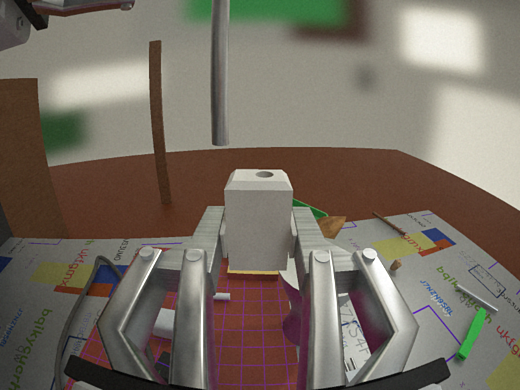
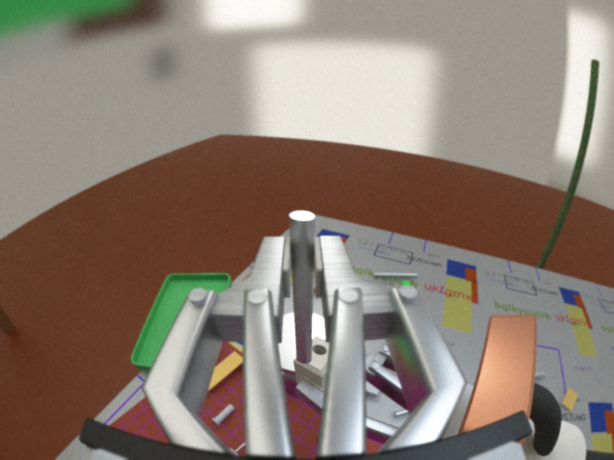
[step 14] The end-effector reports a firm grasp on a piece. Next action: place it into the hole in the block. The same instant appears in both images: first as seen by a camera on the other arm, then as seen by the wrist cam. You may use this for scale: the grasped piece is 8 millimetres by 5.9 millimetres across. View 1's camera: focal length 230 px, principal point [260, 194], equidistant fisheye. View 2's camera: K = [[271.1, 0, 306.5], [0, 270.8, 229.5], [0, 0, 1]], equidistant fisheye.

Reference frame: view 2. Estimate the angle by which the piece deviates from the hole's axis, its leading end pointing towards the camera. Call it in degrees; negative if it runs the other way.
-2

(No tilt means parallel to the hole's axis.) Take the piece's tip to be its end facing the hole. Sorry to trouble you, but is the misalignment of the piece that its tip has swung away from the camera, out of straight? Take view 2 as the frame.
Yes

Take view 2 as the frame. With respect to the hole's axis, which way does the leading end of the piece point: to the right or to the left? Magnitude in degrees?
3° left

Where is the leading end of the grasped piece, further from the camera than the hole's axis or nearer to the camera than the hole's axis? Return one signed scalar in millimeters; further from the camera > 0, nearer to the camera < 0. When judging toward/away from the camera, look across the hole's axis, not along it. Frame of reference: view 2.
-13

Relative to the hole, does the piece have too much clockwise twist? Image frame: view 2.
No.

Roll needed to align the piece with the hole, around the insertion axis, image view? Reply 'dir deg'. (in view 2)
cw 20

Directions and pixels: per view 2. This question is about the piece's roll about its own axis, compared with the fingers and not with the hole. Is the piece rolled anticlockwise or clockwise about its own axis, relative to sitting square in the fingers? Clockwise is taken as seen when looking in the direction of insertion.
clockwise
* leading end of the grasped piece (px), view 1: [220, 143]
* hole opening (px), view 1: [264, 174]
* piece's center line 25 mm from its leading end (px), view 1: [219, 71]
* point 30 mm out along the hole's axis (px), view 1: [265, 89]
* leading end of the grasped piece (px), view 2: [304, 358]
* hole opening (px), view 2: [319, 349]
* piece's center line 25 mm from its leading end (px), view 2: [303, 329]
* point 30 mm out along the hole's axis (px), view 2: [318, 314]
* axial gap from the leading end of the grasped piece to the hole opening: 11 mm
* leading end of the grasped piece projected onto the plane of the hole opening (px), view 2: [305, 370]
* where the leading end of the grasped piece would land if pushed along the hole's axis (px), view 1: [221, 175]

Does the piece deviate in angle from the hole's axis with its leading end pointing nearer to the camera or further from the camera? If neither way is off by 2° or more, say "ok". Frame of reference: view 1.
further

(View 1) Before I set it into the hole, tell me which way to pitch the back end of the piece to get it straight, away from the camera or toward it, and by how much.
Away from the camera by 3°
